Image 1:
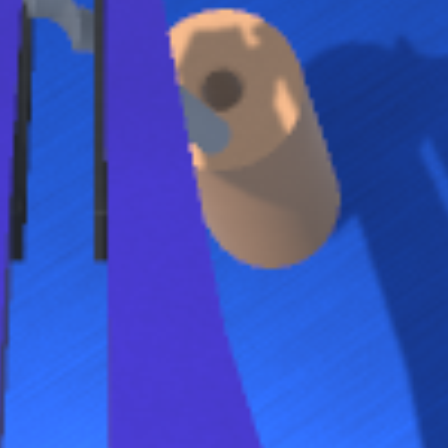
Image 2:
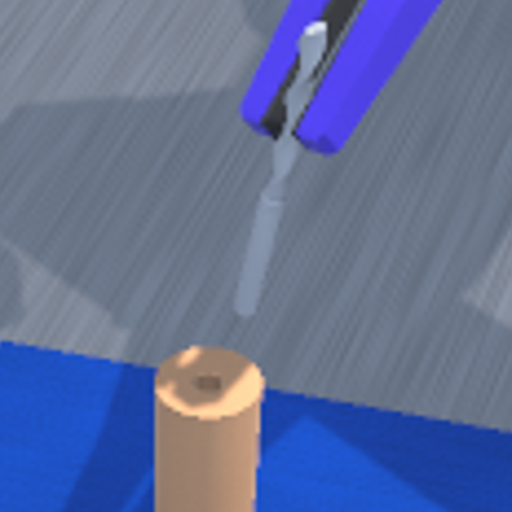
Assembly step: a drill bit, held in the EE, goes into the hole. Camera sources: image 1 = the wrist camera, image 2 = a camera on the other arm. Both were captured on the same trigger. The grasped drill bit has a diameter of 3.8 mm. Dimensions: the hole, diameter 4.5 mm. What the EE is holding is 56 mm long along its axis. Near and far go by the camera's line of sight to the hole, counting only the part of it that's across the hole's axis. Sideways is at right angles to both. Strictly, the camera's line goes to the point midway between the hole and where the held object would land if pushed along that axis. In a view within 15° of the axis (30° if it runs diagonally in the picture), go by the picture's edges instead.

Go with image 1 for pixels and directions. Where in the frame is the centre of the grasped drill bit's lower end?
(214, 136)
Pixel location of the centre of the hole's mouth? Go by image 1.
(221, 88)
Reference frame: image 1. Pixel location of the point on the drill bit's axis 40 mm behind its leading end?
(62, 14)
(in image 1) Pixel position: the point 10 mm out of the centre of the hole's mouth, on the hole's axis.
(208, 60)
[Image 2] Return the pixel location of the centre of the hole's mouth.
(208, 381)
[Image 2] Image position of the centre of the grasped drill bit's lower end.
(244, 309)
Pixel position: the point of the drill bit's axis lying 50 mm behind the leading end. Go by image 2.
(307, 61)
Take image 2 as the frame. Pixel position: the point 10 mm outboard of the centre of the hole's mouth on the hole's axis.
(210, 333)
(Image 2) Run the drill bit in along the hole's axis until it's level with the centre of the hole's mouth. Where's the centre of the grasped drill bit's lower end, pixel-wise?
(241, 358)
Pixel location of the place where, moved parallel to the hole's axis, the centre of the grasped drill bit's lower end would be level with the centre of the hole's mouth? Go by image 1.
(227, 162)
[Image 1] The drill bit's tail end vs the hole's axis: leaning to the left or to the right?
left
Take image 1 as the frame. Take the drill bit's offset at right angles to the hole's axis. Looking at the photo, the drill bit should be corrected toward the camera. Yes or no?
No
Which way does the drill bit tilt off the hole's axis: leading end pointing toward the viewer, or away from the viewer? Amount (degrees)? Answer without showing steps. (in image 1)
toward, 5 deg
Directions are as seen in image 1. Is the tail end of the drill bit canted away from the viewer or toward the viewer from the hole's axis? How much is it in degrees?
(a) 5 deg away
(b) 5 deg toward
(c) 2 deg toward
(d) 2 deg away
a
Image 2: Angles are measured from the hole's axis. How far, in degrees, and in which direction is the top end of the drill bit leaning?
8° to the right
